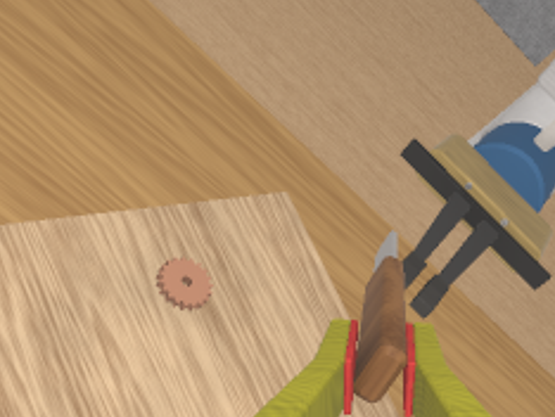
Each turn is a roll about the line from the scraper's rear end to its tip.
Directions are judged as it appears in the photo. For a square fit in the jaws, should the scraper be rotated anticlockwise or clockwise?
Anticlockwise
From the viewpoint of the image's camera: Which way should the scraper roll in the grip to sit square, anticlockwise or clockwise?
Anticlockwise
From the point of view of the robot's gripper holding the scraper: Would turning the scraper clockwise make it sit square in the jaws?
No
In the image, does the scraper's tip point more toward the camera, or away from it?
Away
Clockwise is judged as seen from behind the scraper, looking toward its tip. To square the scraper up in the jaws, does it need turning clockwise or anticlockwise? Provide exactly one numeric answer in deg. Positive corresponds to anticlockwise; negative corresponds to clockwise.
29
